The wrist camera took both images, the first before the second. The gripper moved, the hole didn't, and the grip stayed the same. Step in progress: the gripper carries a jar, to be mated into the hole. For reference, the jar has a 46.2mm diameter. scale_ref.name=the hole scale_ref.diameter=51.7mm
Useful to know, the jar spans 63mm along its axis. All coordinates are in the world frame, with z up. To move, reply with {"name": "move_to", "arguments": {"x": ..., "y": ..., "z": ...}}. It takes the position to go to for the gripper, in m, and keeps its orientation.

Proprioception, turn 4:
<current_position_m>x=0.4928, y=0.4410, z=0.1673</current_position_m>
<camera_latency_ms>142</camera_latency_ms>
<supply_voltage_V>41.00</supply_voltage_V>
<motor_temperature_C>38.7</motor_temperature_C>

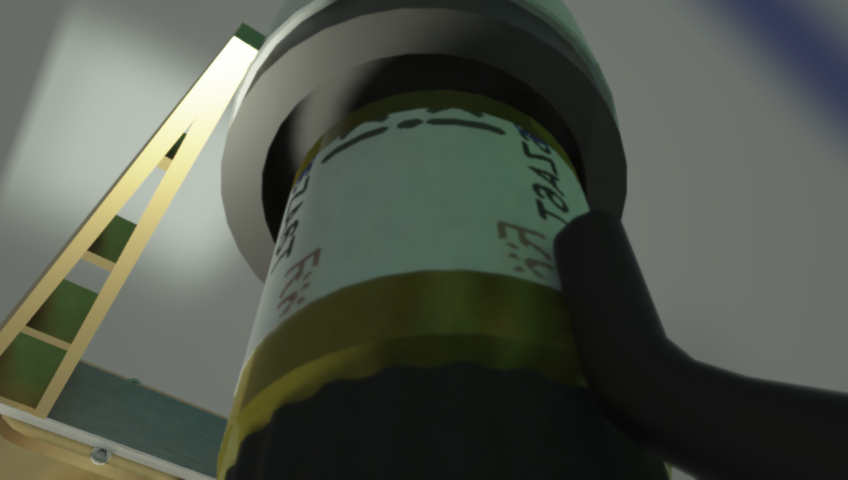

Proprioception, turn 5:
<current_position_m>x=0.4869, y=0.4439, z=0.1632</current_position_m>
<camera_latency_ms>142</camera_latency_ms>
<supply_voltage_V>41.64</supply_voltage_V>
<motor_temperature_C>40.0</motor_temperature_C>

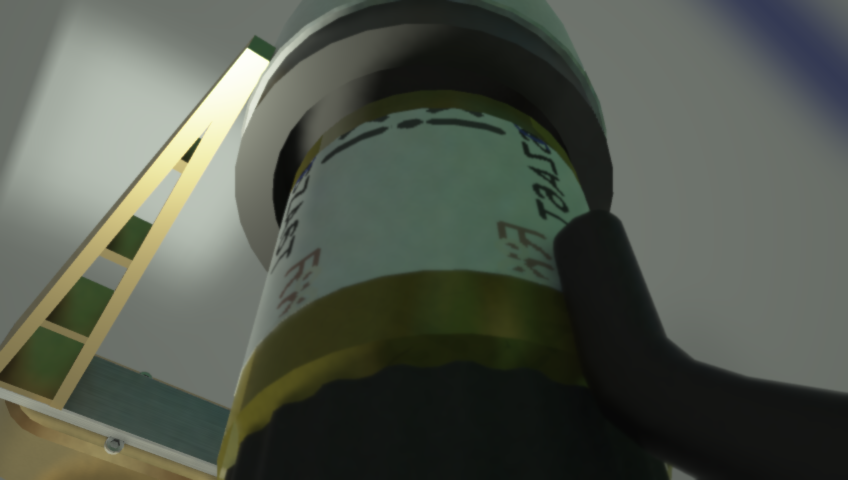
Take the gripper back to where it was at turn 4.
{"name": "move_to", "arguments": {"x": 0.4928, "y": 0.4410, "z": 0.1673}}
